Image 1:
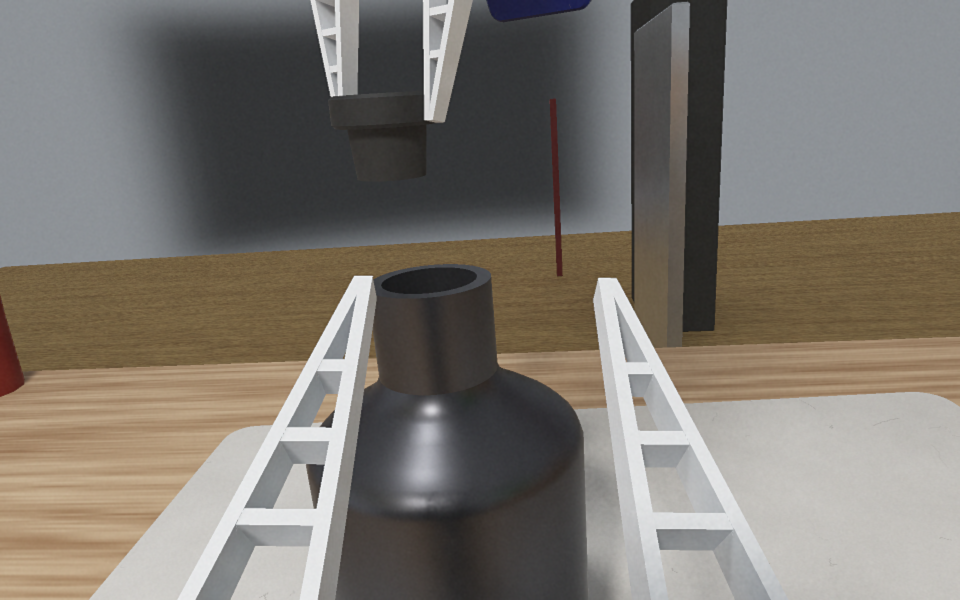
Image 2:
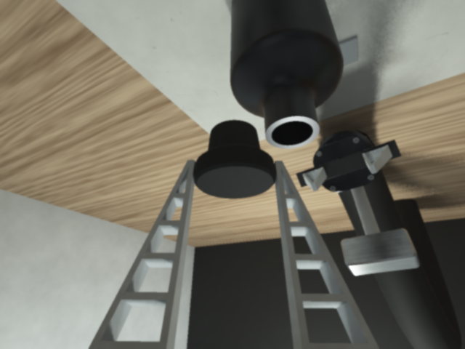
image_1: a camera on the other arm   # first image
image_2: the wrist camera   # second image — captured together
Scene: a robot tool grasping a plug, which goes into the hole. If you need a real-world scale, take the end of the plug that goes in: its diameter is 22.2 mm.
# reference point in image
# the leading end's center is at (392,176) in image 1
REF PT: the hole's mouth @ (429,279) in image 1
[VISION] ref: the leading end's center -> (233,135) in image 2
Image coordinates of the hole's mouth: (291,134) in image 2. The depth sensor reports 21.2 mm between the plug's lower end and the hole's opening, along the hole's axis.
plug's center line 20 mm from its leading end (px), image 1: (384,105)
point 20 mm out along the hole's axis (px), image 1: (420,196)
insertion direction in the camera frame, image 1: [0.08, 0.95, 0.30]
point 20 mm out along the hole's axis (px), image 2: (295,164)
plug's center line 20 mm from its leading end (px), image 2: (234,177)
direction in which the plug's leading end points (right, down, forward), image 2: [-0.02, -0.88, 0.47]
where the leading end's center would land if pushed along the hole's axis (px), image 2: (234,98)
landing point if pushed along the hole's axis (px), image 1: (400,247)
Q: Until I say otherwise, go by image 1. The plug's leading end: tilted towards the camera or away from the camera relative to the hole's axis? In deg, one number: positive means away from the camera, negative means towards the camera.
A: 1
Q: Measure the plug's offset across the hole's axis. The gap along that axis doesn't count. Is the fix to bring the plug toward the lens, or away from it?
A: Toward the lens, 42 mm.
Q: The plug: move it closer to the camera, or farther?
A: Closer
